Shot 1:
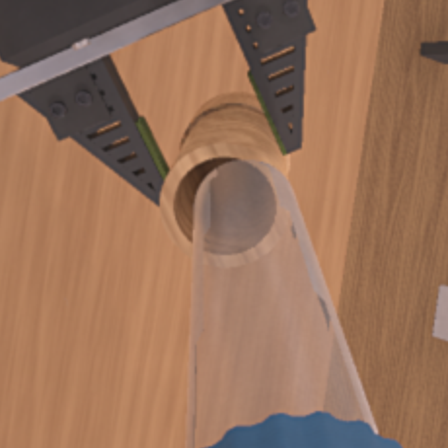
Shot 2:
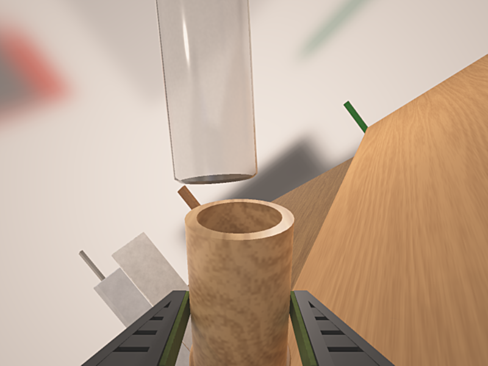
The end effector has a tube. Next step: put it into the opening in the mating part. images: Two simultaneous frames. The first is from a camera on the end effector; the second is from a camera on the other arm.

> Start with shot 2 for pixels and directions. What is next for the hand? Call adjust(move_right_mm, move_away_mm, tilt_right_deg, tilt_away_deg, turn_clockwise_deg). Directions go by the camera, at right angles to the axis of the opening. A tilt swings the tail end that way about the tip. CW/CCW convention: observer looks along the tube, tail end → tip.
adjust(6.8, 0.8, 3, -5, 0)

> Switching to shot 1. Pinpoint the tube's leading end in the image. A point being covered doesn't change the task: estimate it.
(245, 206)

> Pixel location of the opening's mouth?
(225, 206)

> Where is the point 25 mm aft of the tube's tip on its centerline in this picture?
(251, 248)

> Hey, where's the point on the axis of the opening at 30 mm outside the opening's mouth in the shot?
(216, 248)

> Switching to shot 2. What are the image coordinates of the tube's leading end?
(216, 178)

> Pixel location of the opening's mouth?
(239, 214)

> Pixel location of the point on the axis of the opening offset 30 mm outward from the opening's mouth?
(239, 115)

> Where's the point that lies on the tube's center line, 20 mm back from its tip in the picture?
(211, 108)

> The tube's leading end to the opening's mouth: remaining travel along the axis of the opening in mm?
12 mm

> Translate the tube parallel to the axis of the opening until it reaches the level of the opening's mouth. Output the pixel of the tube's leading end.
(217, 216)

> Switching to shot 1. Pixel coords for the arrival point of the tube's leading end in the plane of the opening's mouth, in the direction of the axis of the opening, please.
(246, 192)

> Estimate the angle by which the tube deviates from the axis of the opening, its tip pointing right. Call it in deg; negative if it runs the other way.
-5

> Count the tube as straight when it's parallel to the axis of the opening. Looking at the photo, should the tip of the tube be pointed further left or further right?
It should be pointed further right.
